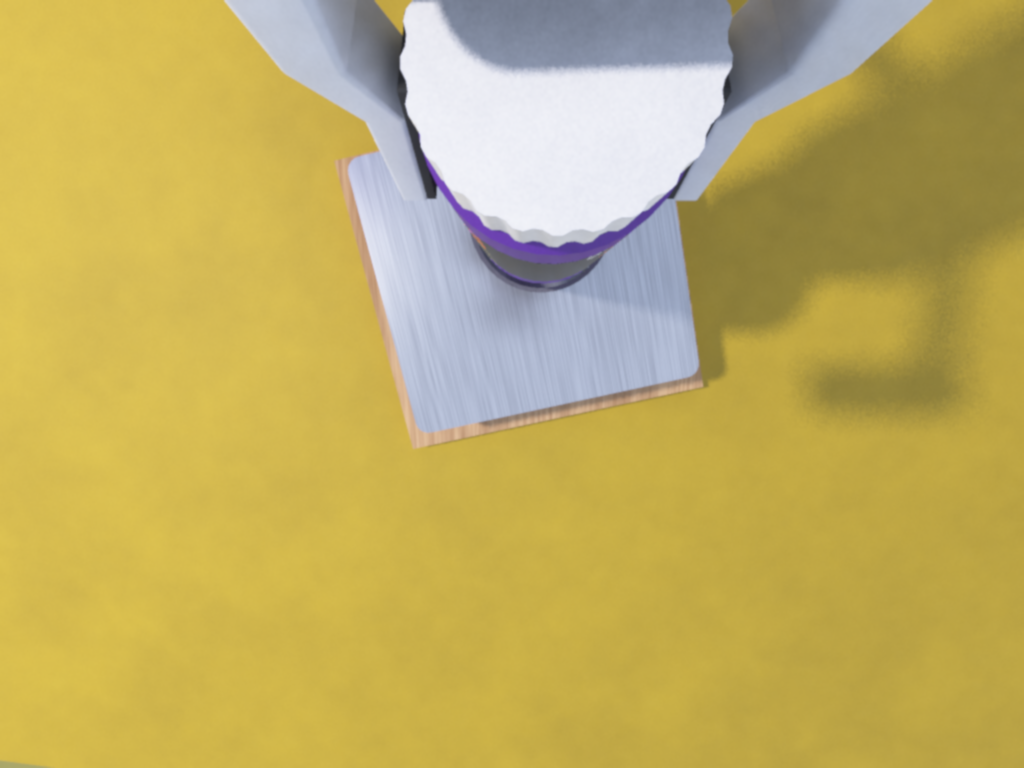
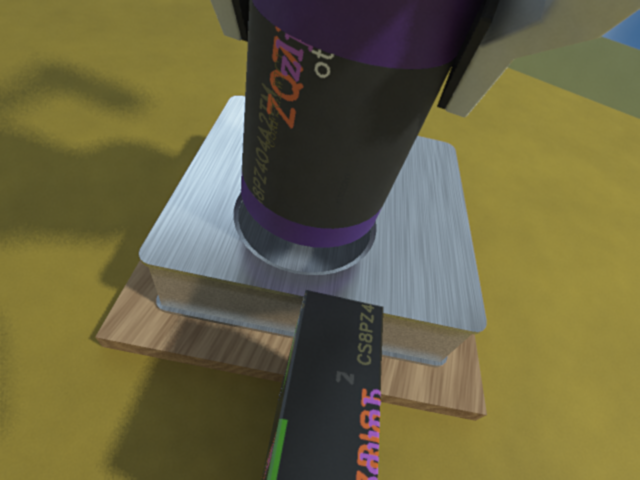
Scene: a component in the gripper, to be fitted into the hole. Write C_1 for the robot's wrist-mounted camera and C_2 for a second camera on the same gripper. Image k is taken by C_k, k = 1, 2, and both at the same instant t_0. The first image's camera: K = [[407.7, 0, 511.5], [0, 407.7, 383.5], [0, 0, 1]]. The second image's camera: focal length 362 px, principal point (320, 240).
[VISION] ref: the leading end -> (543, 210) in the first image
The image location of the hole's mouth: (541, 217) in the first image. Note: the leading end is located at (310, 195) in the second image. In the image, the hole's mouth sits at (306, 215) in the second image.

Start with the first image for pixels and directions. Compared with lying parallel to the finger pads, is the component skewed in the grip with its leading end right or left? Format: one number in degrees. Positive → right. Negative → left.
2
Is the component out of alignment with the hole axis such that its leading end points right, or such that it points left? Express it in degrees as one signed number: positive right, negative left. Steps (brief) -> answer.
Leading end at (543, 210)
50 mm back along its center line: (549, 165)
If it were straight, that would be at (557, 164)
The difference has a component of 7.9 px left
At about 3.71 px/mm, that's 7.9 / 3.71 = 2.1 mm
Its upper end leans asin(2.1 / 50) = 2° that way, so its leading end points right
Answer: 2
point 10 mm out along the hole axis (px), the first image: (543, 212)
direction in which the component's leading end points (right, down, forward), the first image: [0.04, -0.17, 0.98]
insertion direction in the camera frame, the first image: [0.00, -0.17, 0.99]
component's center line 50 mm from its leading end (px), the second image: (342, 75)
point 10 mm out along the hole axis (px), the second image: (310, 198)
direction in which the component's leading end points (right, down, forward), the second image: [-0.20, 0.61, 0.76]
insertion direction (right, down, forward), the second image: [-0.16, 0.63, 0.76]
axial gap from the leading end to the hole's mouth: 11.7 mm
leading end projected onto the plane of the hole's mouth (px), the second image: (306, 215)
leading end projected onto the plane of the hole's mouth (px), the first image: (541, 217)
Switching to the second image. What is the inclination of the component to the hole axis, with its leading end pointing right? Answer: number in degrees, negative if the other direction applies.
-2
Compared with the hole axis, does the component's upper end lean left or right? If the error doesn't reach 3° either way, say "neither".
neither
